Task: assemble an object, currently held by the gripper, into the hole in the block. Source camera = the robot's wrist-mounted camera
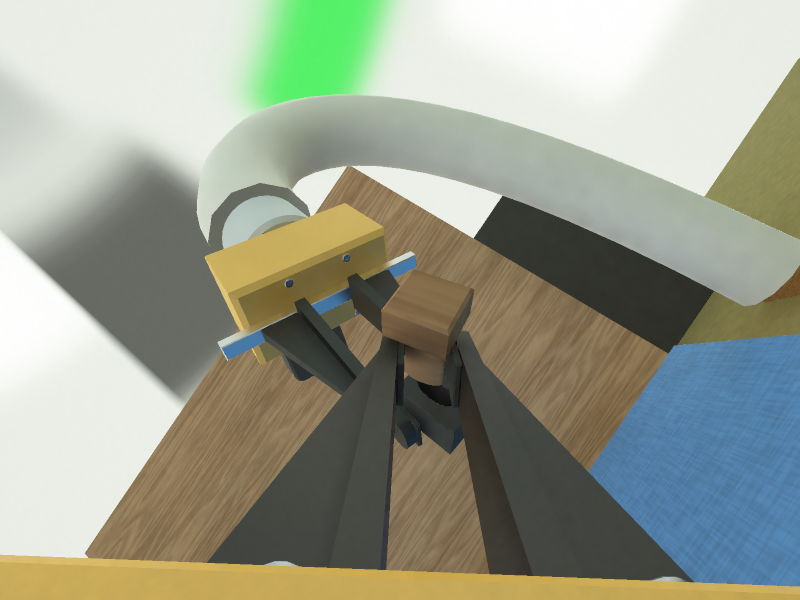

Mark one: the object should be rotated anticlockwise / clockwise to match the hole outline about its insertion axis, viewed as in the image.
clockwise
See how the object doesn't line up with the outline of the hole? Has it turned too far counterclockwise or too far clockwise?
counterclockwise
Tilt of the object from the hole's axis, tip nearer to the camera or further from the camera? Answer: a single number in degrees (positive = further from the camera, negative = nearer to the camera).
0
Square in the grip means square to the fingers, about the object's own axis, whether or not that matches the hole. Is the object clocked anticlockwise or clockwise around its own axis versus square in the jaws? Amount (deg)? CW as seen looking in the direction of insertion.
25 degrees clockwise
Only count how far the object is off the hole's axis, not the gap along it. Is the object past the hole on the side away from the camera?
No
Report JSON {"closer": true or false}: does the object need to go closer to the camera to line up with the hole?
{"closer": false}
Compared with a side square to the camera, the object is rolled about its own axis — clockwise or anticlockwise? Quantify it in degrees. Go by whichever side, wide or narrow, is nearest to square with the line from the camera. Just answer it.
21 degrees clockwise
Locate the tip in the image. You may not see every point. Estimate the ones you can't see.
(422, 376)
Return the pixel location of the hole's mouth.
(435, 391)
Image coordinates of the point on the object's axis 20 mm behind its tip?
(425, 341)
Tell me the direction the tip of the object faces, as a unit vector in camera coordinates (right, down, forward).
[-0.01, 0.72, 0.70]
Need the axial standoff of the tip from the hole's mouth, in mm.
10.4
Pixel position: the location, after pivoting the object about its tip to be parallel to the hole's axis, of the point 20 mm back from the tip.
(425, 341)
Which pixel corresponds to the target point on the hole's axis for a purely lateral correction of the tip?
(437, 375)
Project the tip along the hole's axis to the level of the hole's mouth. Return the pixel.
(421, 392)
